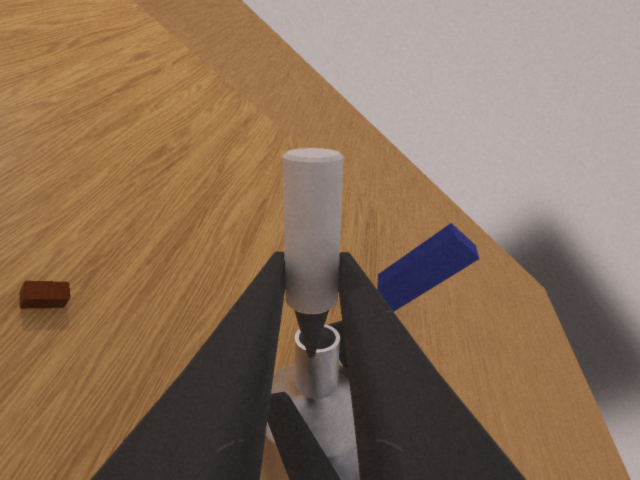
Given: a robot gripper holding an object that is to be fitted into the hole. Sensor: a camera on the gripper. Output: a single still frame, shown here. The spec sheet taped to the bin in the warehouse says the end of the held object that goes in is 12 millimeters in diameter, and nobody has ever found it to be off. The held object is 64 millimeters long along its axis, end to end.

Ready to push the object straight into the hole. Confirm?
No. Tilt the object's rear end 2° nearer to the camera, pivoting on its tip. Shift the object 2.0 mm to the right and 12.2 mm further from the camera. Then slide it straight in.
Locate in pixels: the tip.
[311, 355]
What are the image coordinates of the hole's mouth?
[317, 337]
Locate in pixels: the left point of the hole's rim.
[298, 337]
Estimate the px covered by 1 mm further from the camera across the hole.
1.8
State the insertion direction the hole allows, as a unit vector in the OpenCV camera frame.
[-0.01, 0.91, 0.41]
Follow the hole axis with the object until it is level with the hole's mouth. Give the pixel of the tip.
[311, 361]
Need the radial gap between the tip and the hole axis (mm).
12.4
